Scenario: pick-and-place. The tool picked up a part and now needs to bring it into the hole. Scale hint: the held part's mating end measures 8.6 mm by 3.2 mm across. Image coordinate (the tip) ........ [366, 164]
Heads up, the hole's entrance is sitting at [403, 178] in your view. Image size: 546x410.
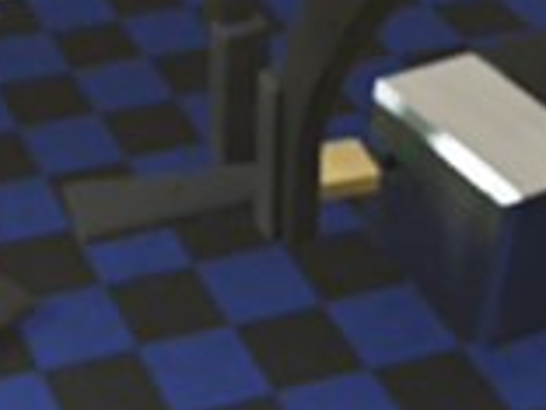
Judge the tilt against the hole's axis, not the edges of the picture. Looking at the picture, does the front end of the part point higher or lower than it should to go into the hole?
lower
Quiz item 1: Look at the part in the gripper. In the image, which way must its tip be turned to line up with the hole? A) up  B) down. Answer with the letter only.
A
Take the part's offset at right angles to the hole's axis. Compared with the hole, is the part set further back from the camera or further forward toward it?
Further forward
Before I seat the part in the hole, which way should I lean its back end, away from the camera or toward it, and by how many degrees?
Toward the camera, by 10.1 degrees.
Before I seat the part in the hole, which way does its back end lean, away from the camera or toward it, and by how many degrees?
Away from the camera, by 10.1 degrees.
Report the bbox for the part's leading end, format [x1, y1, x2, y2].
[354, 139, 379, 189]
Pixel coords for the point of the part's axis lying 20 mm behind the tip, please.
[234, 187]
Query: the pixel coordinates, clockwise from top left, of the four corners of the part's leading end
[356, 139], [379, 172], [377, 189], [354, 156]
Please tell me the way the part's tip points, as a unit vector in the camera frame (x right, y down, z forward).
[0.97, -0.16, 0.17]
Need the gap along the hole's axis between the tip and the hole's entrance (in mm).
7
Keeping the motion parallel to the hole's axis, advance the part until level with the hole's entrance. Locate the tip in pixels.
[408, 151]
